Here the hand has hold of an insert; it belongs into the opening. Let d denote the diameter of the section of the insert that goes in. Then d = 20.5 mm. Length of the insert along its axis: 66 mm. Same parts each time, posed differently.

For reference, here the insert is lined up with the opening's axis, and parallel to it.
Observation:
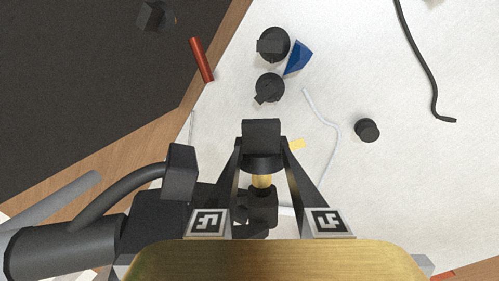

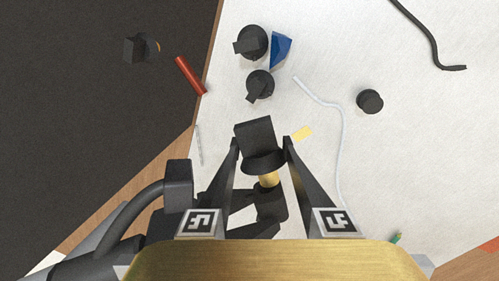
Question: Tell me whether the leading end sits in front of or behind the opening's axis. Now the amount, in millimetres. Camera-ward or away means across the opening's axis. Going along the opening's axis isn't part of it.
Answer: 3.0 mm in front
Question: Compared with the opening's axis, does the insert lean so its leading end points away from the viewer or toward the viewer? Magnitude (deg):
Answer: 0 degrees
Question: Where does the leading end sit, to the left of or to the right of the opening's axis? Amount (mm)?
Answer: 5.5 mm right
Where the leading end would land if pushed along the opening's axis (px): (271, 187)
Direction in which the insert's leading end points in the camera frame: [0.28, 0.89, 0.37]

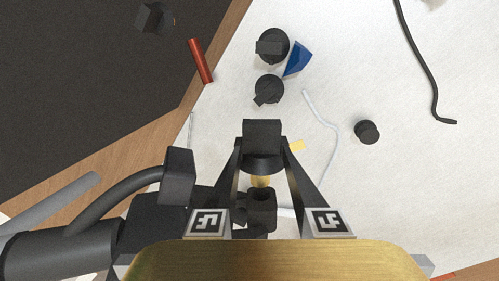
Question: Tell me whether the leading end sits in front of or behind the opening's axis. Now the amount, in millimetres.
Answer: 4.7 mm behind
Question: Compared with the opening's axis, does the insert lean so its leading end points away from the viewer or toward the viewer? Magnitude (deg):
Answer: 2 degrees away
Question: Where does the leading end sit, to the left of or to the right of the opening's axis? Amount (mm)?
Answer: 0.4 mm left
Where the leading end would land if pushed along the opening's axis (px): (260, 191)
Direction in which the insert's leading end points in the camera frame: [0.00, 0.90, 0.43]

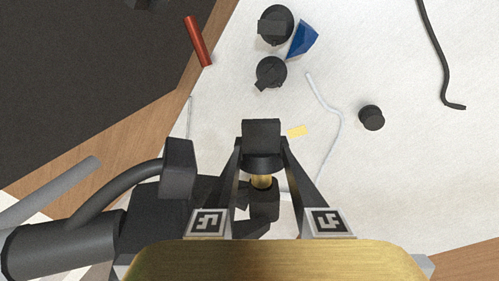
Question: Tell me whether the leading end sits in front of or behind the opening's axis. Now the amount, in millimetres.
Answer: 1.6 mm behind
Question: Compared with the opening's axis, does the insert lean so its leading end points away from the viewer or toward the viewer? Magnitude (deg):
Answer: 5 degrees toward
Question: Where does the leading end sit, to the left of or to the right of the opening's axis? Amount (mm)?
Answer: 1.4 mm left
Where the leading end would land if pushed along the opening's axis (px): (261, 183)
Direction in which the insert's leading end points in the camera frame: [0.03, 0.92, 0.40]
